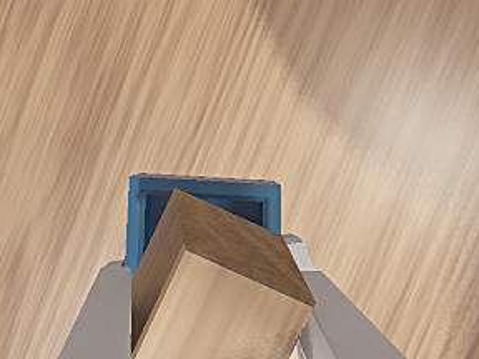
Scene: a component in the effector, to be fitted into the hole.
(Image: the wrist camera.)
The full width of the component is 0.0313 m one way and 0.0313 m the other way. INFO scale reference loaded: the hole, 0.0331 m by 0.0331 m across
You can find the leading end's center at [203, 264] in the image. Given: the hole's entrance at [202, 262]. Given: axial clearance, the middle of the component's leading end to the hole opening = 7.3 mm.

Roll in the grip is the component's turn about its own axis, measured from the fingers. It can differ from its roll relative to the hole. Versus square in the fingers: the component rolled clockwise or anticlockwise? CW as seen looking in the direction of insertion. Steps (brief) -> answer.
Across its leading end, its midline runs from [152, 241] to [254, 286]
Square in the fingers, that would run from [147, 262] to [259, 265]
So it's rolled about 23° clockwise
Answer: Clockwise

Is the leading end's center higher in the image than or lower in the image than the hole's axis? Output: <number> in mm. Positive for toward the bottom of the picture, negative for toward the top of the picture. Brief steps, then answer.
Leading end at [203, 264], hole at [202, 262]
Gap along the axis ≈ 7.3 mm
Pushed straight in, it lands at [204, 259]
Its miss has a component of 3.5 px toward the top of the picture
Scale that way ≈ 3.99 px/mm
Offset = 3.5 / 3.99 = 0.9 mm
Answer: -0.9

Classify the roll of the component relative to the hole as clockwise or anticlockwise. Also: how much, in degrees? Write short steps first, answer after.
Across its leading end, its midline runs from [152, 241] to [254, 286]
Matched to the hole, that would run from [147, 262] to [259, 265]
So it's rolled about 23° clockwise
Answer: Clockwise, 23°

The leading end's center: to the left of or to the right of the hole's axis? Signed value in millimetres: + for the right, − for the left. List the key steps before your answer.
Leading end at [203, 264], hole at [202, 262]
Gap along the axis ≈ 7.3 mm
Pushed straight in, it lands at [204, 259]
Its miss has a component of 2.5 px to the right
Scale that way ≈ 3.66 px/mm
Offset = 2.5 / 3.66 = 0.7 mm
Answer: 0.7

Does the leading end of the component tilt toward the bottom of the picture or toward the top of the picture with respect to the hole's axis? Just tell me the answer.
Up

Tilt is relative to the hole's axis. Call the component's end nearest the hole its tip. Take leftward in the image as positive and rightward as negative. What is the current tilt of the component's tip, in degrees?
7°

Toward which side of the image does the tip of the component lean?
Left

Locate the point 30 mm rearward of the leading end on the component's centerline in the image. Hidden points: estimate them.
[218, 336]

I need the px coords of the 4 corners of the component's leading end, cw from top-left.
[176, 190], [278, 236], [231, 336], [129, 291]

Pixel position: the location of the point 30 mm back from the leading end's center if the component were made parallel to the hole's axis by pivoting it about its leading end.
[199, 287]

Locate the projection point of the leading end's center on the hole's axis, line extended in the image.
[201, 267]
